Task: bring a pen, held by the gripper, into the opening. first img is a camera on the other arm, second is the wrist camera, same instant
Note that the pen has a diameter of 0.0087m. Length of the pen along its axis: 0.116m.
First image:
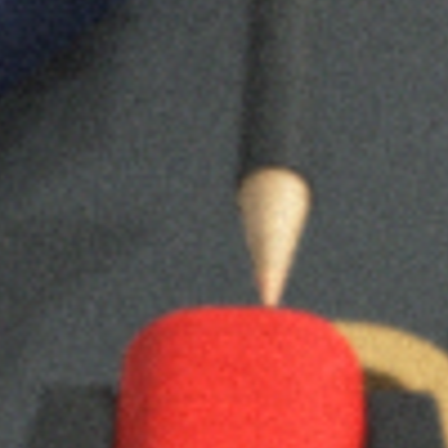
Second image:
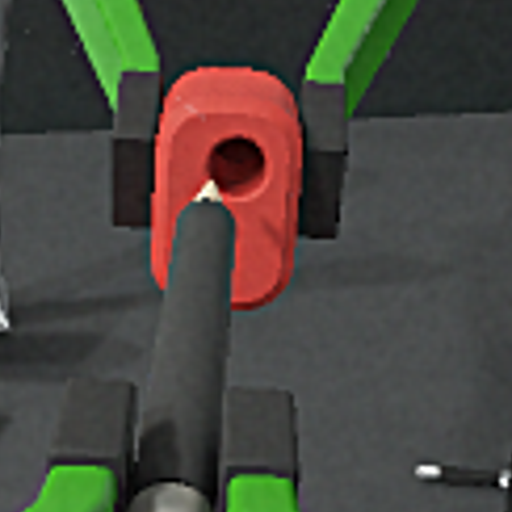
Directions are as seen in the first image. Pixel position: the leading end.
(268, 307)
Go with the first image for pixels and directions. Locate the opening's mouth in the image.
(226, 379)
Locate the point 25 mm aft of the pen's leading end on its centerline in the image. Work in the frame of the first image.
(274, 172)
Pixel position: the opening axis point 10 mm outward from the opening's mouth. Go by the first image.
(229, 312)
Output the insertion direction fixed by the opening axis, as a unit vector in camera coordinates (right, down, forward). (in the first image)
[-0.02, 0.74, -0.68]
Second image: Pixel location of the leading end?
(211, 183)
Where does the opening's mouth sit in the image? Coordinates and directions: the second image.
(237, 168)
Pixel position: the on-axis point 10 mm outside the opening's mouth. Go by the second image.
(237, 184)
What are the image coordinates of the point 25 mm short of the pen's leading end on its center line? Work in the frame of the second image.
(204, 240)
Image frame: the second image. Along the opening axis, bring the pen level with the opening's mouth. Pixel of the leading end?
(212, 166)
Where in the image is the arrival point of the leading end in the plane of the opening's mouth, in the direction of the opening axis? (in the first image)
(267, 379)
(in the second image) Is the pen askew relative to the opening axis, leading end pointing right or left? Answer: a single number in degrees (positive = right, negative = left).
1
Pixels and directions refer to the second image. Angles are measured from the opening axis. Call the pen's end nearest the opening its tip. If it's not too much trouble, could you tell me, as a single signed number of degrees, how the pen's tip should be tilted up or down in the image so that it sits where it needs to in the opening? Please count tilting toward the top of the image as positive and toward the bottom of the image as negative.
-4°
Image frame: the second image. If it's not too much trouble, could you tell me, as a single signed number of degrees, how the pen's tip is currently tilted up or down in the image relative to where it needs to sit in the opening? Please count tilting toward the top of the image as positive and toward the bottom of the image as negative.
+4°
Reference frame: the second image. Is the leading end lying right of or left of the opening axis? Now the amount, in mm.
4 mm left
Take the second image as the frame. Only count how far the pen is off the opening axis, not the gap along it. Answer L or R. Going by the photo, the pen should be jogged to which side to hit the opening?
R
